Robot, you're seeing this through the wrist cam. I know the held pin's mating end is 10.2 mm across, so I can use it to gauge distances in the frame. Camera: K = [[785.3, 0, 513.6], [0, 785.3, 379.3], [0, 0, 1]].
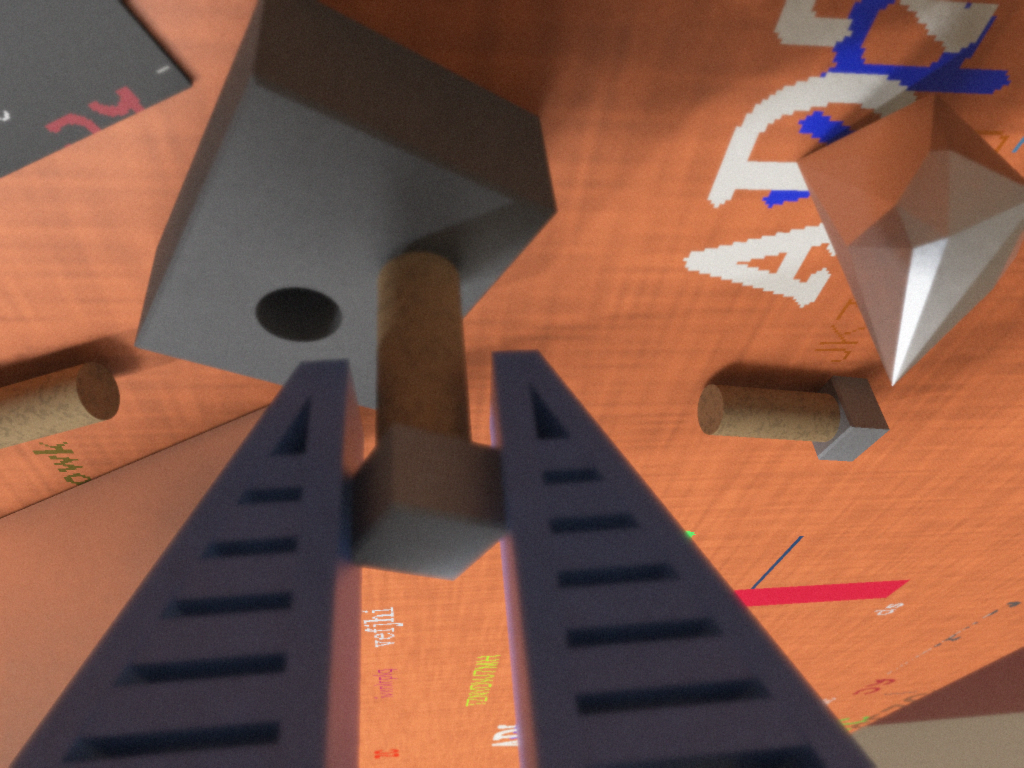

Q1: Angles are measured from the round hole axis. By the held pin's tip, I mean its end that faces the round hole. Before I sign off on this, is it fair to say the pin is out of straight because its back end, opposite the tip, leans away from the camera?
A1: No
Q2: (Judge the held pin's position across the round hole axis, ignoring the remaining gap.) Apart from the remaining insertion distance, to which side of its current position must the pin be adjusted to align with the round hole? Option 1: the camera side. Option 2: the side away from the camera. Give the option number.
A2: 2
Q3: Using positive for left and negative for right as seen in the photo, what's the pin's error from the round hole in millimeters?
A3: -15.0 mm
